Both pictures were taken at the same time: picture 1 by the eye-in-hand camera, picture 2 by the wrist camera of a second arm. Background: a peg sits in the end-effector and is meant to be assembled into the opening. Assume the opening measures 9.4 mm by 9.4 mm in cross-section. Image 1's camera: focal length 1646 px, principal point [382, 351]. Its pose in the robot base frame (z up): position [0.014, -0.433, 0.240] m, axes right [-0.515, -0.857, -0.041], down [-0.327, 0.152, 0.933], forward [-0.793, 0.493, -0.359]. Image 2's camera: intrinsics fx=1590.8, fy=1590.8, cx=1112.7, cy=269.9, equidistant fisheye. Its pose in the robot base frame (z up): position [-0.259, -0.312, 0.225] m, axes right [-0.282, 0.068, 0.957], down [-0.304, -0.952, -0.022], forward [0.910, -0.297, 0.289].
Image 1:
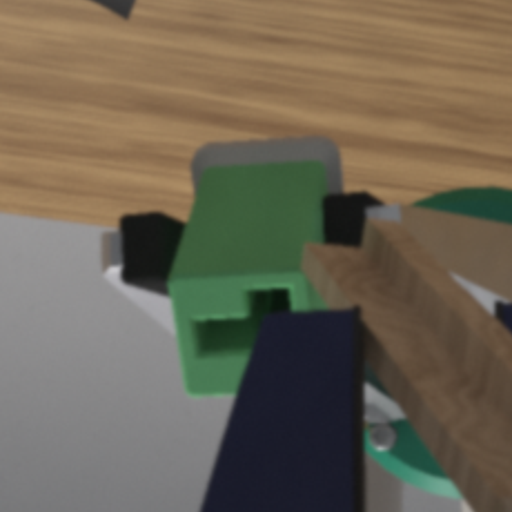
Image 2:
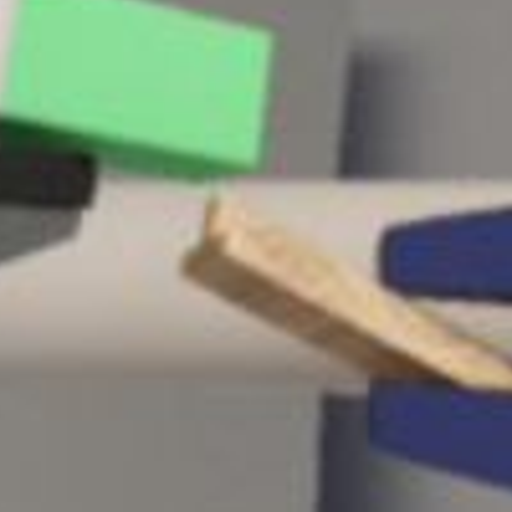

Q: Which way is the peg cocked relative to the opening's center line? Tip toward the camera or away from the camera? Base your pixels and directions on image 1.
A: Away

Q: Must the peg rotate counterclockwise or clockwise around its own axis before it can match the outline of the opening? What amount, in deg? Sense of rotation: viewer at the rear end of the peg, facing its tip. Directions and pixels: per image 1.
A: Counterclockwise, 15°

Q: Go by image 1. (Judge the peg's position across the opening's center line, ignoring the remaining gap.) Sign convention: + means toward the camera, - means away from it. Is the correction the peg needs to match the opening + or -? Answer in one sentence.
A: The correction is -.

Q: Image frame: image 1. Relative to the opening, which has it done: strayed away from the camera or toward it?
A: toward

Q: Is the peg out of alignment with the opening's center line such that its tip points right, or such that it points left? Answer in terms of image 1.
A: Left

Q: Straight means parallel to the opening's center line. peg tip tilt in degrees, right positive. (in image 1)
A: -13
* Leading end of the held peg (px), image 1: [345, 258]
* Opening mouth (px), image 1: [245, 335]
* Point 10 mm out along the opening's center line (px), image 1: [234, 387]
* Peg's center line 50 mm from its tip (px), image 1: [508, 458]
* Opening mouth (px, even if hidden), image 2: [235, 111]
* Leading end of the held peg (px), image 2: [206, 227]
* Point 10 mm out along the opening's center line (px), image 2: [320, 130]
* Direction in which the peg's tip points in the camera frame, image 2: [-0.40, -0.41, -0.82]
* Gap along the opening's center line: 1.8 mm
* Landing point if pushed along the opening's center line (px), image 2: [191, 225]
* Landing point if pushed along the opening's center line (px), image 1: [346, 250]

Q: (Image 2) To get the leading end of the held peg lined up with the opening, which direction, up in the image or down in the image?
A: Up

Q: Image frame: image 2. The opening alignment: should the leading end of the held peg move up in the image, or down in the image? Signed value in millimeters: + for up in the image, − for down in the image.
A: 12.0
